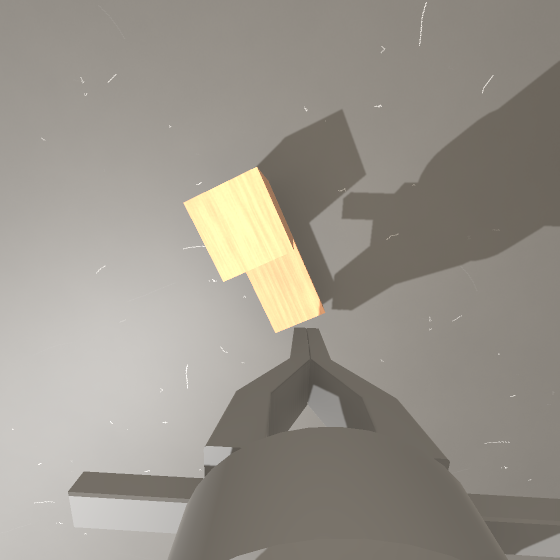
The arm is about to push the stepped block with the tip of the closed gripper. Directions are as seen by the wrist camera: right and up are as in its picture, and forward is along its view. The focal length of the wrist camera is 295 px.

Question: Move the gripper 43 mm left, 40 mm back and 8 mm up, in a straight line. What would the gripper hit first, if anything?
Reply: Nothing

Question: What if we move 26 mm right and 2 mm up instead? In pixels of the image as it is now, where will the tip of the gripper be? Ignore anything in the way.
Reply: (359, 343)

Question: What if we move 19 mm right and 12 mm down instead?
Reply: (345, 373)

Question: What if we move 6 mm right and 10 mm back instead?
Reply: (321, 352)

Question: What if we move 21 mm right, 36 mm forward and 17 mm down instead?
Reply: (335, 362)

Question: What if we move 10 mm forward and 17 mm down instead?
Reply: (303, 375)
